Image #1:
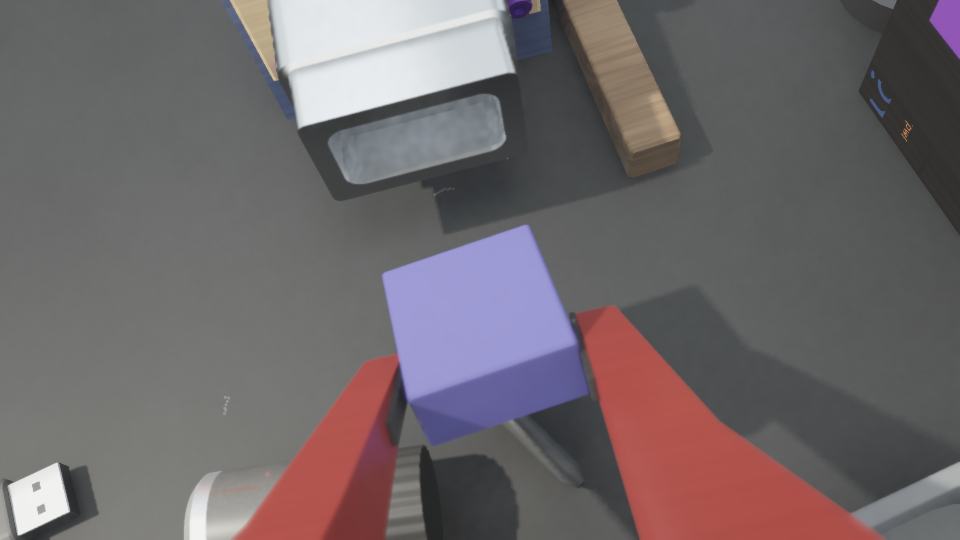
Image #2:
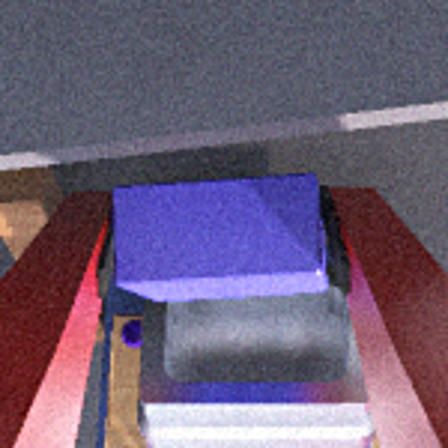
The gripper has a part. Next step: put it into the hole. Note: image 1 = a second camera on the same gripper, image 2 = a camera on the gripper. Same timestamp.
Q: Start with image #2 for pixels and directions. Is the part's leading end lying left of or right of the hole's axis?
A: left
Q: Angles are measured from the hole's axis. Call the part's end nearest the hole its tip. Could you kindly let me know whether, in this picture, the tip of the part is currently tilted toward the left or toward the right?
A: The tip is tilted toward the right.
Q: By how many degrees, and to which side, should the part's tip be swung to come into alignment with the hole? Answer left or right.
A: 5 degrees, left
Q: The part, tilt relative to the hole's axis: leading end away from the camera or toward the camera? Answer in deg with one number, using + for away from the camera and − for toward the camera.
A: 21
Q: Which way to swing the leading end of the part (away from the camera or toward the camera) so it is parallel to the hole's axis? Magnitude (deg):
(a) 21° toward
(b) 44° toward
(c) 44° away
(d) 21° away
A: a
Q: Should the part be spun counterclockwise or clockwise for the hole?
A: Clockwise
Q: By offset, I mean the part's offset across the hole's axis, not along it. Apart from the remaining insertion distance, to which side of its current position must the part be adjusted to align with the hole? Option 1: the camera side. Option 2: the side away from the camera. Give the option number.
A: 1
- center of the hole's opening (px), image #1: (419, 141)
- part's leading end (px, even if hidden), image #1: (464, 273)
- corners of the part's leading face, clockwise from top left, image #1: (383, 273), (526, 224), (540, 274), (405, 320)
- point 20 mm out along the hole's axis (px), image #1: (439, 228)
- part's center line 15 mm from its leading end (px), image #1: (481, 331)
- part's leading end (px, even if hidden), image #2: (237, 254)
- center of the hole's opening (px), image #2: (256, 333)
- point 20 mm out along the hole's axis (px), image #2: (254, 285)
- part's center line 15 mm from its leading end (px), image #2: (227, 242)
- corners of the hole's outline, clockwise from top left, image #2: (167, 286), (346, 284), (350, 381), (163, 382)
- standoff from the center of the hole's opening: 29.9 mm
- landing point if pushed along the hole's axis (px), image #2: (243, 329)
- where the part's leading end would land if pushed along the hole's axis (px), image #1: (432, 140)
